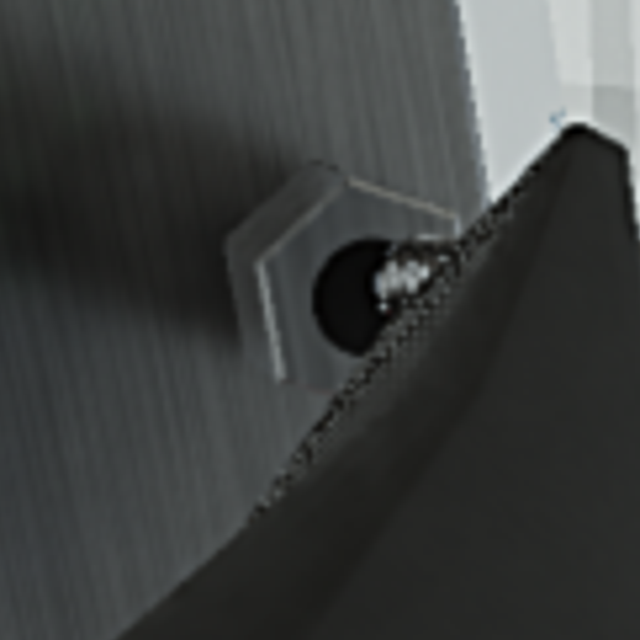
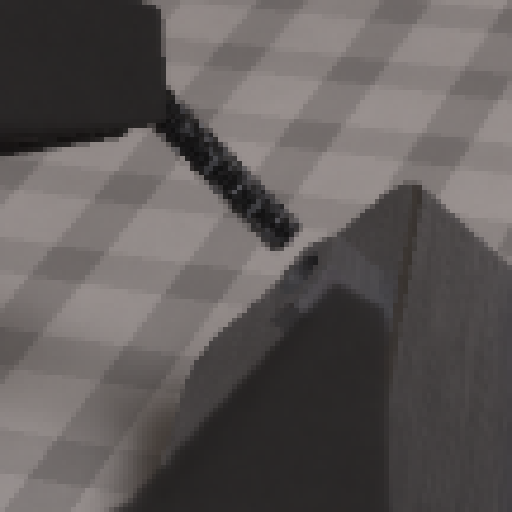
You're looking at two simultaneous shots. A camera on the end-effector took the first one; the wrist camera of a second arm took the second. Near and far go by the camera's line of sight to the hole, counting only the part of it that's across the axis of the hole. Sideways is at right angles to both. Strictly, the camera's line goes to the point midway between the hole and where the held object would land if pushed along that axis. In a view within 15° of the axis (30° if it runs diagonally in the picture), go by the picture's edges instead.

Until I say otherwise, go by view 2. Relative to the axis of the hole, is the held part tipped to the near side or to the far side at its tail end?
Far side

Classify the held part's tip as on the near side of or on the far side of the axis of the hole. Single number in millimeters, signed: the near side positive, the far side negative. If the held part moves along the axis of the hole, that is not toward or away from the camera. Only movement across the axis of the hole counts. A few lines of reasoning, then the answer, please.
View 2: tip at (288, 239), hole at (300, 274)
View 1: tip at (423, 283), hole at (369, 297)
Let g be the gap along the axis, d the offset away from view 2's camera, and s the offset downward in view 2
s ≈ -2.6 mm
In view 2 it looks 4.3 mm out along the axis: 0.95 g + 0.3 d = 4.3
In view 1 it looks 2.3 mm out along the axis: 0.33 g - 0.9 d - 0.29 s = 2.3
Solving: g = 4.5 mm, d = -0.1 mm
Answer: 0.1

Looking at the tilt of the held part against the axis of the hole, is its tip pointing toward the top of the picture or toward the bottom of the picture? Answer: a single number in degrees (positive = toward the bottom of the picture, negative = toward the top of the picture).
5

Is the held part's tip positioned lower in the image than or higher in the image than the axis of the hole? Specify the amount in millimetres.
2.6 mm higher
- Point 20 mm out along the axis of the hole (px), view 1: (472, 358)
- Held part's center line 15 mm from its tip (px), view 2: (211, 160)
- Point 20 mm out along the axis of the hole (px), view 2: (191, 181)
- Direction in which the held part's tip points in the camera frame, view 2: [0.67, 0.66, 0.34]
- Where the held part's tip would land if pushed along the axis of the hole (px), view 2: (312, 260)
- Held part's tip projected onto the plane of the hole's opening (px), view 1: (401, 271)
